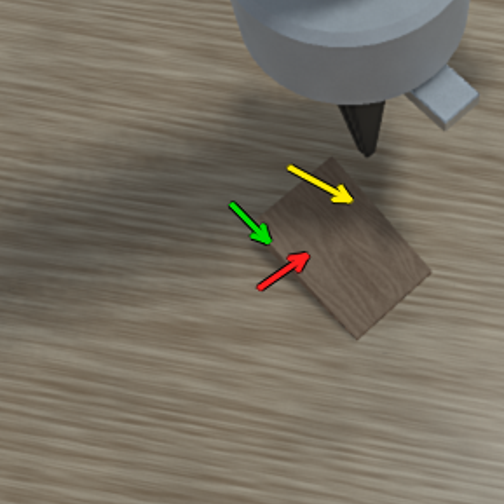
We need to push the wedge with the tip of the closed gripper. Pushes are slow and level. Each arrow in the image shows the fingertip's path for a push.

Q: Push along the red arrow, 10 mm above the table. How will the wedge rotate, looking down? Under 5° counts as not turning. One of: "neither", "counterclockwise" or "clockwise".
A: neither
